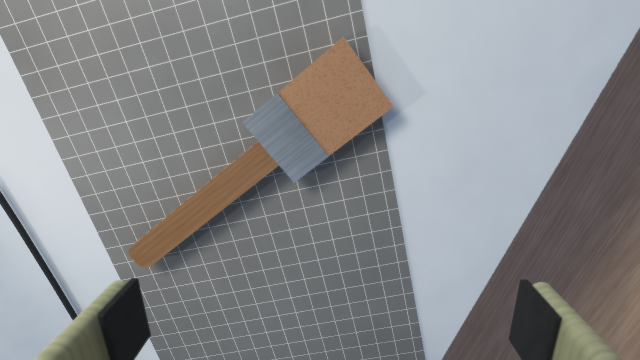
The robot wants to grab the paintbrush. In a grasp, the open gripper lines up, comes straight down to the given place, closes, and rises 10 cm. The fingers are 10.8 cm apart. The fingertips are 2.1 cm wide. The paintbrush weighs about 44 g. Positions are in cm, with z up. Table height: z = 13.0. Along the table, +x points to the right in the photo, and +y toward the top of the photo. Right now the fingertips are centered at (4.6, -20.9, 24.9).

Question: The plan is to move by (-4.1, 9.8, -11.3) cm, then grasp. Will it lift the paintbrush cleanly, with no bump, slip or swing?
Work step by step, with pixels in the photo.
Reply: Open fingertips: (151, 6) and (357, 0)
Their height above the table: 0.6 cm
Way in: clear.
Between the pads: nothing. They close 0.7 cm to the side of it.
Answer: No

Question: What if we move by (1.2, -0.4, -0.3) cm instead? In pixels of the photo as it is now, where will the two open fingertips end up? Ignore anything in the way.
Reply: (190, 312) and (546, 315)

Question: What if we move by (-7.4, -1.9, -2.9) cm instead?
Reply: (14, 291) and (277, 292)

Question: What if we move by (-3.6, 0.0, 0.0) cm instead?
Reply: (30, 303) and (387, 306)

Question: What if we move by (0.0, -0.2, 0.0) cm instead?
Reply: (146, 312) and (511, 315)

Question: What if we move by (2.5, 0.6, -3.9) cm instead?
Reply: (255, 230) and (531, 229)

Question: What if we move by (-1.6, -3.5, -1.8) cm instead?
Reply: (143, 350) and (427, 354)

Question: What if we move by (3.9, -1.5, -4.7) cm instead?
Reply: (293, 265) and (545, 265)

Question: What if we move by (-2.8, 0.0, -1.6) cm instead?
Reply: (92, 273) and (405, 274)
